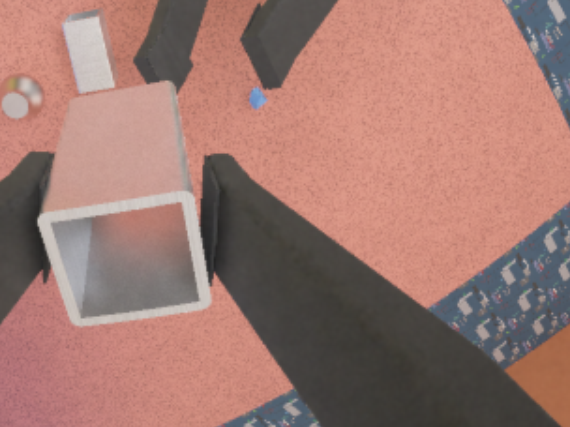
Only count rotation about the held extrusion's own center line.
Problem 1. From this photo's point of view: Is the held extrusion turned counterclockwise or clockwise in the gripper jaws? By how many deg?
counterclockwise, 12.0 degrees

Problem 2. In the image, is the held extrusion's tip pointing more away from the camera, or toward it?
away
